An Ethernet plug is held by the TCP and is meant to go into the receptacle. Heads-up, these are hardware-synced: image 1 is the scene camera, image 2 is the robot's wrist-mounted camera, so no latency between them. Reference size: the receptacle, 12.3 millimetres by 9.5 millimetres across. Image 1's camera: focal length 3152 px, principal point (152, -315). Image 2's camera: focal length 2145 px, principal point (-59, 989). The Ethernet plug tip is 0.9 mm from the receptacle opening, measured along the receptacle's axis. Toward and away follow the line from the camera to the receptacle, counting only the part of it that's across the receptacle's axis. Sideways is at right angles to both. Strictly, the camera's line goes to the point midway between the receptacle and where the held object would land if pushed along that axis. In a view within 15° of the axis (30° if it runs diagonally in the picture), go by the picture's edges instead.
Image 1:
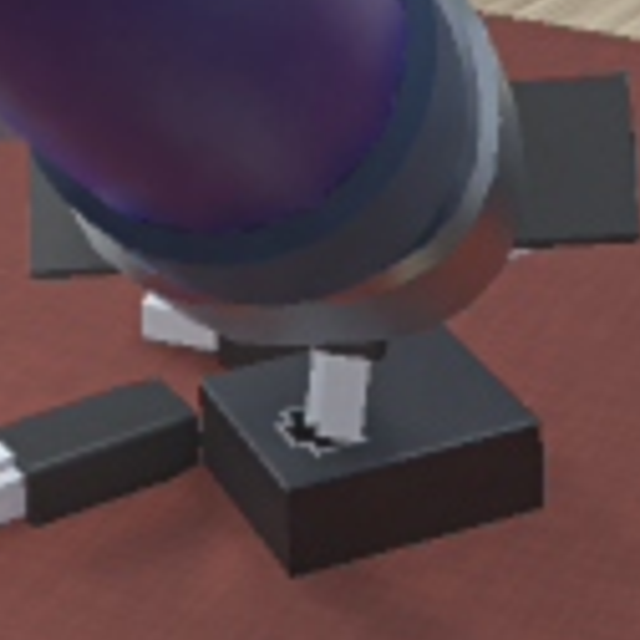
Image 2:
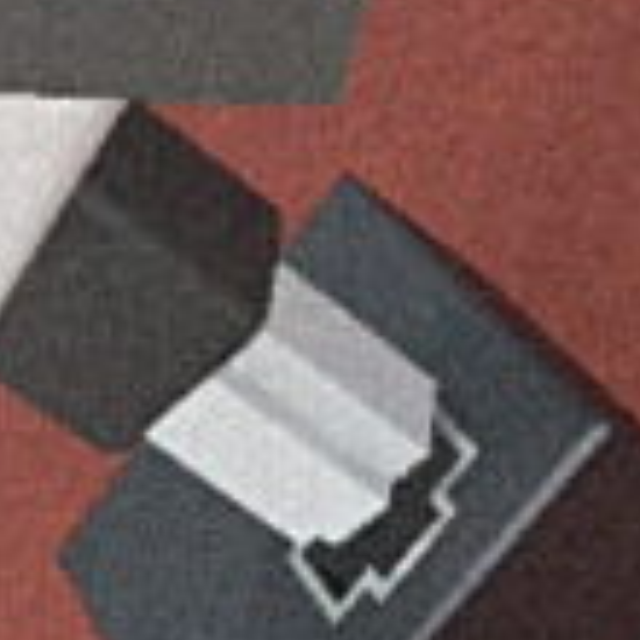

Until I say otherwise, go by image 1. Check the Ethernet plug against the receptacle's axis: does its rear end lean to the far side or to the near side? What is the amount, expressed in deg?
Far side, 2°
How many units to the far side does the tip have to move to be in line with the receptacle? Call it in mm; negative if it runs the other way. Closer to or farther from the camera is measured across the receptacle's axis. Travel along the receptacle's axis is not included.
0
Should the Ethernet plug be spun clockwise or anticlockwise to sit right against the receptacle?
anticlockwise
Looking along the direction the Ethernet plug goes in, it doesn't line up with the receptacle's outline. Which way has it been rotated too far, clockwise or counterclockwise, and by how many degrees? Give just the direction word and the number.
clockwise 28
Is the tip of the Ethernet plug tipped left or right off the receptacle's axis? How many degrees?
Left, 9°
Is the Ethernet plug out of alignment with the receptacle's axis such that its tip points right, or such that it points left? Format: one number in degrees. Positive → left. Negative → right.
9
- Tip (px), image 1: (341, 421)
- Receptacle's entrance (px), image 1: (323, 426)
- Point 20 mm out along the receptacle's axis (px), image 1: (317, 312)
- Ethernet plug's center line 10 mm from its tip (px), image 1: (347, 364)
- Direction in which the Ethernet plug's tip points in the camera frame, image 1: [-0.09, 0.96, 0.27]
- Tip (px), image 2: (370, 466)
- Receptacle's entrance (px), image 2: (379, 507)
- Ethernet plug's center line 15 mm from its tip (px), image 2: (197, 340)
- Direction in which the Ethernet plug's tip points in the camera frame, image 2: [0.81, 0.43, 0.40]
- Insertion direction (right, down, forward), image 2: [0.79, 0.33, 0.51]
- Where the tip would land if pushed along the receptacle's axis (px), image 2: (379, 473)
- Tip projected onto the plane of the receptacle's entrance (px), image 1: (341, 426)
